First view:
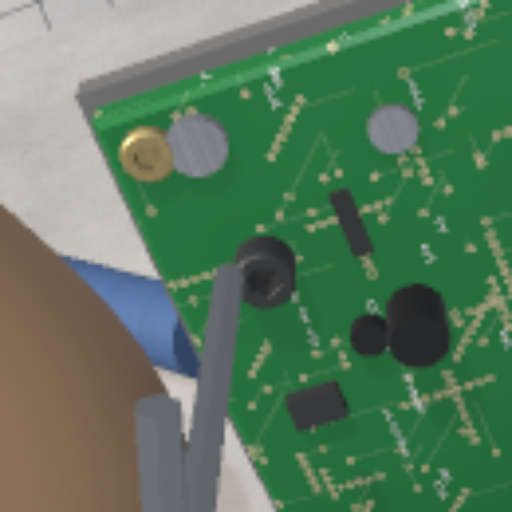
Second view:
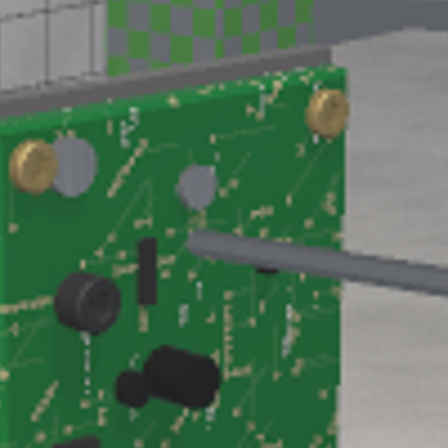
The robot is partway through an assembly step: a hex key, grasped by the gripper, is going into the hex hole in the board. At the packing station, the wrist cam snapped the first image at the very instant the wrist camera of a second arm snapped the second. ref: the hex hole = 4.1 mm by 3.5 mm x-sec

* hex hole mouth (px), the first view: (263, 283)
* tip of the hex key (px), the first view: (229, 274)
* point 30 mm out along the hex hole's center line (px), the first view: (256, 424)
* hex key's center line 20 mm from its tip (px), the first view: (216, 366)
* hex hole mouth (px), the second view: (100, 306)
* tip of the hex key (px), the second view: (194, 242)
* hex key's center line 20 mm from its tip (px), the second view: (307, 260)
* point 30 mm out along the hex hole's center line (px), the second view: (258, 350)
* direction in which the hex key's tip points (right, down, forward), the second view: [-0.61, -0.22, 0.76]
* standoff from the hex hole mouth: 17.2 mm
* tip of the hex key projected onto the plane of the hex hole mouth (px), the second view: (105, 220)
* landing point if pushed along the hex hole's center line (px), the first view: (236, 203)

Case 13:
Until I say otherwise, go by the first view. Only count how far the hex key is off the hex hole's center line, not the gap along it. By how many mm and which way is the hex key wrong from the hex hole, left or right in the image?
3.9 mm left

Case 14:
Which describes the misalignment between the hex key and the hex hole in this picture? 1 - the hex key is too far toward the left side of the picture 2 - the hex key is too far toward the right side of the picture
1

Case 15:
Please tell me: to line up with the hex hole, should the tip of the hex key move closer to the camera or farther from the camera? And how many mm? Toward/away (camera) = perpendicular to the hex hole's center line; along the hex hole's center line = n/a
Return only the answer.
10.6 mm farther

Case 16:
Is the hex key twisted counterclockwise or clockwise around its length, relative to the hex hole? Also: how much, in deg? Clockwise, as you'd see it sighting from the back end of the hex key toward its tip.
Unclear from this view: probably between 39 degrees clockwise and 0 degrees. A closer look or another angle would help.

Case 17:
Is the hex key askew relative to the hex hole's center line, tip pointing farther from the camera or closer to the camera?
farther
